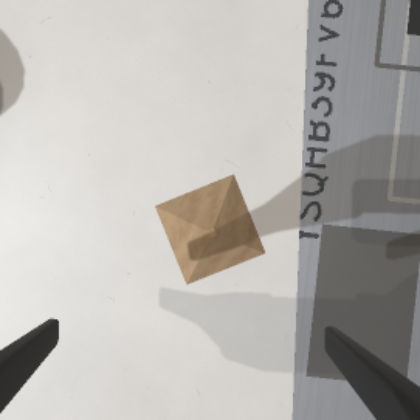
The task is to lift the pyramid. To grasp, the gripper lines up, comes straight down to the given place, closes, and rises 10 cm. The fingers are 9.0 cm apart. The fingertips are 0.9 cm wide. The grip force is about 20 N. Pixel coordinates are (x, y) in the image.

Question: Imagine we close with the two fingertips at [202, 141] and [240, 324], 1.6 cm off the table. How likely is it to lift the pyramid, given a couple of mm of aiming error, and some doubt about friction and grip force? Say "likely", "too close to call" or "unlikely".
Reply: unlikely
